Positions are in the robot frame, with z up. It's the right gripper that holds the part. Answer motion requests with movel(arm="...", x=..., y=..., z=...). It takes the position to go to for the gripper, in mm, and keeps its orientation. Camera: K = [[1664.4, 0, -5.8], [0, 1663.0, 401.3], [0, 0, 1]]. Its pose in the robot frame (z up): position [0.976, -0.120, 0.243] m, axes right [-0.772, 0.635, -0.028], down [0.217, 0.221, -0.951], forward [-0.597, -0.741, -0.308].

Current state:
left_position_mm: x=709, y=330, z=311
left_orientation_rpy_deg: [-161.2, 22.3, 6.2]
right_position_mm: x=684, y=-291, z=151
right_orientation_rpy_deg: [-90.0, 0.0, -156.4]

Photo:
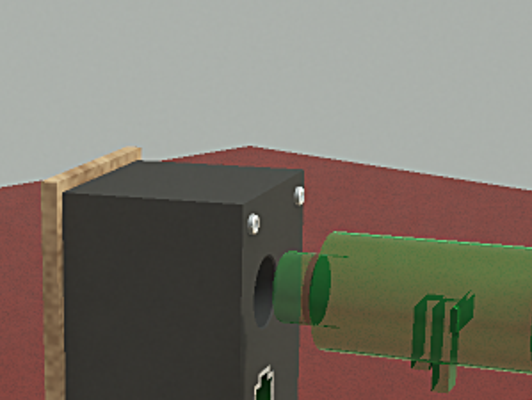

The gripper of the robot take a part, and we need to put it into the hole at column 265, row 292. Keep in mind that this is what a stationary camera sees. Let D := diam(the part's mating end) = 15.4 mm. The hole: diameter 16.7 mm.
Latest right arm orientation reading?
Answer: [-90.0, 0.0, -156.4]
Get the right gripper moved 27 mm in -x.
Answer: movel(arm="right", x=657, y=-291, z=151)
